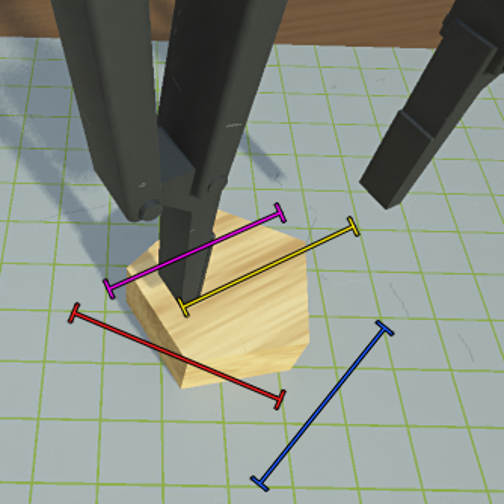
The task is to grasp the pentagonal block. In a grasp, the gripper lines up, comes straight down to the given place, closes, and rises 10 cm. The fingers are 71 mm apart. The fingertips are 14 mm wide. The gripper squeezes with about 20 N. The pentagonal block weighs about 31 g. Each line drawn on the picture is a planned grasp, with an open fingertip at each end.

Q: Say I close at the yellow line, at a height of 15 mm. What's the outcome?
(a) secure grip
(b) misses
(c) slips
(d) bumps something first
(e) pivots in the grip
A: d
